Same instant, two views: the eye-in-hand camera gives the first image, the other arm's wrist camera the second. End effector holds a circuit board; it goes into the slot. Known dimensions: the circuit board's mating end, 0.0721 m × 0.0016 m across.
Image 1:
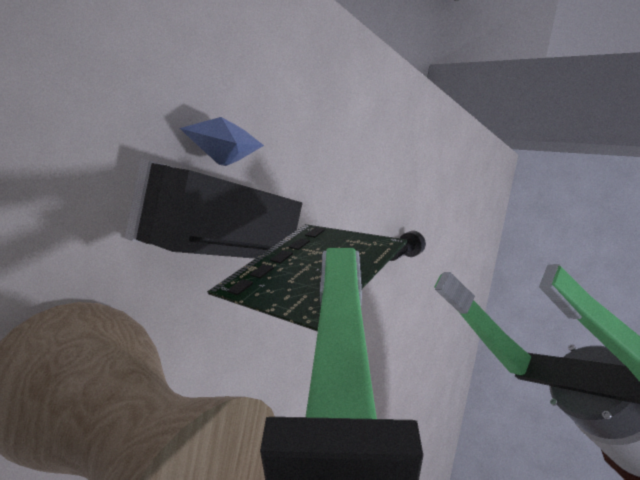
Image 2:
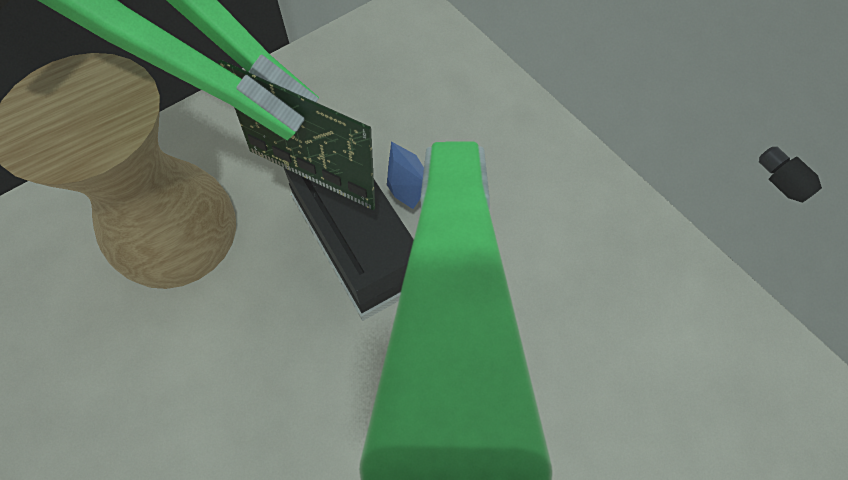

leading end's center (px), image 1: (262, 254)
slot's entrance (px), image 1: (243, 245)
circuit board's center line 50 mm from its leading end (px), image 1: (345, 273)
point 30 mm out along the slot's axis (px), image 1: (283, 256)
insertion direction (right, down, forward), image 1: [-0.80, -0.20, 0.57]
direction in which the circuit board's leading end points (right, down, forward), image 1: [-0.80, -0.14, 0.58]
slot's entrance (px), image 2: (329, 218)
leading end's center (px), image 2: (311, 179)
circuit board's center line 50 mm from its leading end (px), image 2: (296, 112)
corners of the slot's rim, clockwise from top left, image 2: (297, 170), (302, 167), (364, 272), (359, 274)
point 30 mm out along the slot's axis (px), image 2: (320, 189)
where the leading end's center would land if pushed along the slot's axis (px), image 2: (319, 204)
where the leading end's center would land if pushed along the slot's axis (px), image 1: (229, 244)

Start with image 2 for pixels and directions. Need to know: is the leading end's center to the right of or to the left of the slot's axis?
left

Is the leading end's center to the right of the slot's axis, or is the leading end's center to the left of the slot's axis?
left

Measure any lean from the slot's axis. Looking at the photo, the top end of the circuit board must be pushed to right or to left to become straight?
left

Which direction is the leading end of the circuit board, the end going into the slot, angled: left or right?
left

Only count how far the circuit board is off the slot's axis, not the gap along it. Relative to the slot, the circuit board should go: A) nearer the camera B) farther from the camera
A

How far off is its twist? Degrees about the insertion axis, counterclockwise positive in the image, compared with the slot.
+32

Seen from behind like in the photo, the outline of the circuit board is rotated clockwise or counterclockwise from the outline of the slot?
counterclockwise
